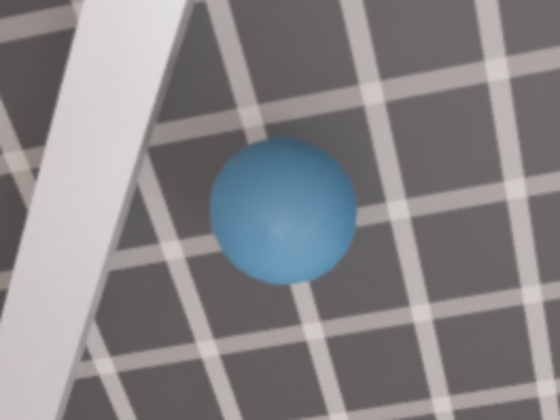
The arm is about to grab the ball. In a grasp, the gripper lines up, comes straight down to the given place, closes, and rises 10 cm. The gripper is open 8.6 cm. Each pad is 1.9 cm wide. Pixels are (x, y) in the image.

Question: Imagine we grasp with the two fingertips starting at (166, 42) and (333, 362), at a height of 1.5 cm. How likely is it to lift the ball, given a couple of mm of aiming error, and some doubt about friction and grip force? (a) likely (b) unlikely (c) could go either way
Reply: a
